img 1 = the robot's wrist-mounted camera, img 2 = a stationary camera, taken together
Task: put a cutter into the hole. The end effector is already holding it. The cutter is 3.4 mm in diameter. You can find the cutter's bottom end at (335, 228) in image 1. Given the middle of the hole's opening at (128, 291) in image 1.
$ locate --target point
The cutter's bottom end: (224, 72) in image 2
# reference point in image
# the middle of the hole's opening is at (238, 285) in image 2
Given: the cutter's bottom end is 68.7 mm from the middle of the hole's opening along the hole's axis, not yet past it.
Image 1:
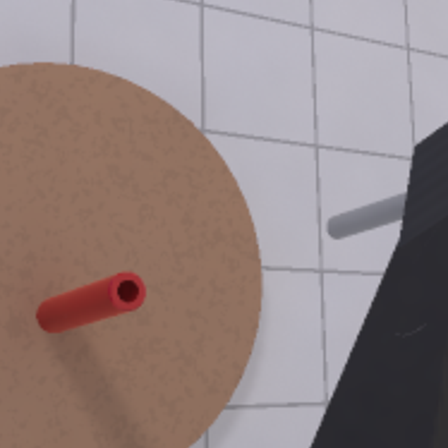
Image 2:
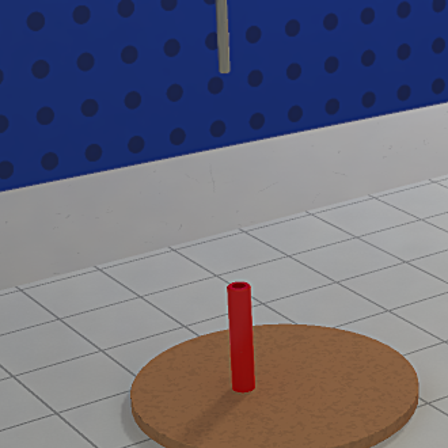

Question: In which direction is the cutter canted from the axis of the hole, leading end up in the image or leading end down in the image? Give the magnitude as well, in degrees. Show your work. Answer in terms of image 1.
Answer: Leading end at (335, 228)
10 mm back along its center line: (377, 214)
If it were straight, that would be at (377, 214)
The difference has a component of 0.0 px down in the image
At about 7.44 px/mm, that's 0.0 / 7.44 = 0.0 mm
Its back end leans asin(0.0 / 10) = 0° that way
Answer: 0°

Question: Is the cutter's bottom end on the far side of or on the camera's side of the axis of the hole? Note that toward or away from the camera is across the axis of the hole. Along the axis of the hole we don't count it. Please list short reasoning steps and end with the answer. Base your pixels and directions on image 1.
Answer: Image 1: leading end at (335, 228), hole at (128, 291)
Image 2: leading end at (224, 72), hole at (238, 285)
Let g be the gap along the axis, d the offset away from image 1's camera, and s the offset downward in image 1
s ≈ 0.6 mm
In image 1 it looks 29.1 mm out along the axis: 0.44 g + 0.9 d = 29.1
In image 2 it looks 63.2 mm out along the axis: 0.92 g - 0.26 d - 0.3 s = 63.2
Solving: g = 68.6 mm, d = -1.2 mm
Answer: camera's side

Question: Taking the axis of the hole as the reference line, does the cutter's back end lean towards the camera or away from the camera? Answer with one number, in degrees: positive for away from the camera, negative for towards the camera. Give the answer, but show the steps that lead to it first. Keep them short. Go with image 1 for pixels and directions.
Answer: If it were straight, the cutter would be seen about 36° from end-on
It's seen about 36° from end-on
Its back end leans 36 - 36 = 0°
Answer: 0

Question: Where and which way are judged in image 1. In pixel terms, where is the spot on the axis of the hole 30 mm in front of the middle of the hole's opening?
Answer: (206, 265)

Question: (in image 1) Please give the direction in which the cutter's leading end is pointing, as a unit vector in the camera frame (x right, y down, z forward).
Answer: [-0.64, 0.24, 0.73]

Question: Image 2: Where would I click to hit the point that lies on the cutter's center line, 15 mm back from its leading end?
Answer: (222, 21)

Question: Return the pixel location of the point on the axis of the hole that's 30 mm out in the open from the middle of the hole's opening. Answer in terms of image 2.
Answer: (234, 195)

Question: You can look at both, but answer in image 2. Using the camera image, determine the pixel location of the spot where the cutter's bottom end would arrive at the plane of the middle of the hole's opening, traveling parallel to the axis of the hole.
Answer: (235, 285)

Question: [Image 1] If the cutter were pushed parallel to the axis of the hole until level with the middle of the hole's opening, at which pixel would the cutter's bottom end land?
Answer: (124, 295)

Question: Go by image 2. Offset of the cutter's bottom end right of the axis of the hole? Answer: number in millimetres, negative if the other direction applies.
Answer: -1.1
